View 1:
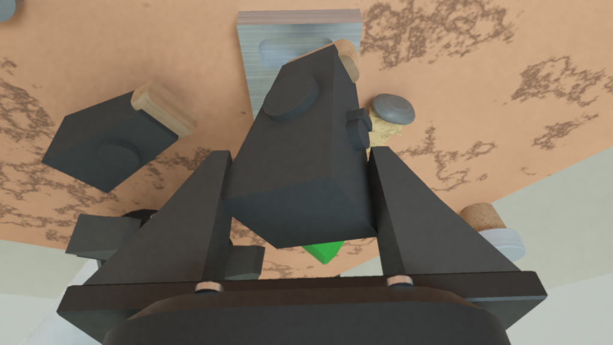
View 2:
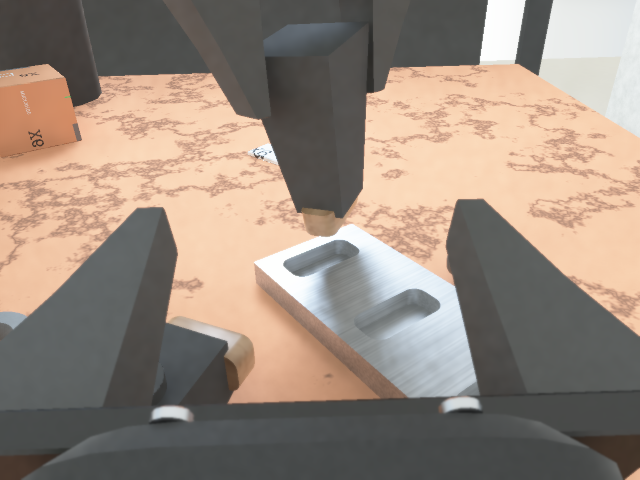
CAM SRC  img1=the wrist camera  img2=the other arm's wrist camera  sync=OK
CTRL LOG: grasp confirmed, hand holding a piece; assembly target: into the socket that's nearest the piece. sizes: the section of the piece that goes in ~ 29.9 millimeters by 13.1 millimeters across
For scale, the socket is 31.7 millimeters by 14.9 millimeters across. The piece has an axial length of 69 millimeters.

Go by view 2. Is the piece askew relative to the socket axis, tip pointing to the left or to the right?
Right

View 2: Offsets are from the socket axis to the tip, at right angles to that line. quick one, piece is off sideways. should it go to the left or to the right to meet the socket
to the left

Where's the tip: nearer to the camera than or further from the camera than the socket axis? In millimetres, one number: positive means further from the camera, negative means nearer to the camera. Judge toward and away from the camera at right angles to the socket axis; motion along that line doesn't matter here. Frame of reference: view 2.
9.7

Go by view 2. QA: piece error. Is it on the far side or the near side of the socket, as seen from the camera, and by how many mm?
Far side, 9.7 mm

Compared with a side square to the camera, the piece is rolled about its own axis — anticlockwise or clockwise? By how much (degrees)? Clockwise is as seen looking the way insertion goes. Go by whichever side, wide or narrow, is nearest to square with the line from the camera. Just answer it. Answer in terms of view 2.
Clockwise, 28 degrees

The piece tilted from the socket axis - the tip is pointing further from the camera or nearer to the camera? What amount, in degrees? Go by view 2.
Further, 5 degrees

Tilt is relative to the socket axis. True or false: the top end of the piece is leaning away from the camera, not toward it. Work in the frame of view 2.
False

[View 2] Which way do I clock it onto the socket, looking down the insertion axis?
Clockwise

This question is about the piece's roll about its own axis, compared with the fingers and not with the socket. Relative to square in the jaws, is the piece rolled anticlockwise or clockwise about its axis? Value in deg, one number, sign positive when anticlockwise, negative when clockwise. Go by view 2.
29
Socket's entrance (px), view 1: (296, 53)
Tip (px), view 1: (321, 62)
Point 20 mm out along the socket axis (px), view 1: (297, 85)
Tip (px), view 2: (332, 215)
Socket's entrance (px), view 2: (321, 257)
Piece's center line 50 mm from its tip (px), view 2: (314, 95)
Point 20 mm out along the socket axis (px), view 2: (320, 212)
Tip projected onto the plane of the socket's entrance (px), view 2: (333, 244)
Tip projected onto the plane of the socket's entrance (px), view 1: (319, 42)

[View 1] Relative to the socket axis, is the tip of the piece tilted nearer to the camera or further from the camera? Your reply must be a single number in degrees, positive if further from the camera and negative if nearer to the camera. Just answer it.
1

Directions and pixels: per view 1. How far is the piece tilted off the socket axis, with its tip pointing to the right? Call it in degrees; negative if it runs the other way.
8

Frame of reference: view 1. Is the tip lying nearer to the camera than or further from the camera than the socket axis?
Nearer

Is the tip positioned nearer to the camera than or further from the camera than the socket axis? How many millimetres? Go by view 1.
Nearer, 4.5 mm

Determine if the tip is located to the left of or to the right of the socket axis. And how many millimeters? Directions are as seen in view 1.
Right, 9.8 mm
